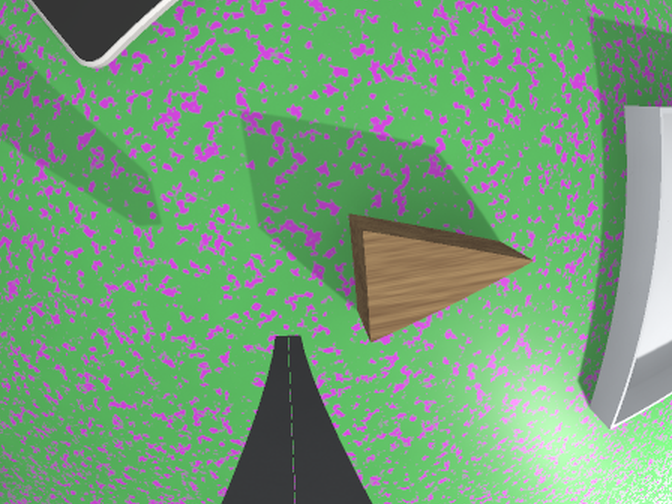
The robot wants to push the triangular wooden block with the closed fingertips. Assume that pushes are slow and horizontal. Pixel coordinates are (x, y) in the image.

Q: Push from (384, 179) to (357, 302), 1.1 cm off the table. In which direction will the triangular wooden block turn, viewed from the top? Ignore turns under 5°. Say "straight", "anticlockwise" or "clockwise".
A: anticlockwise
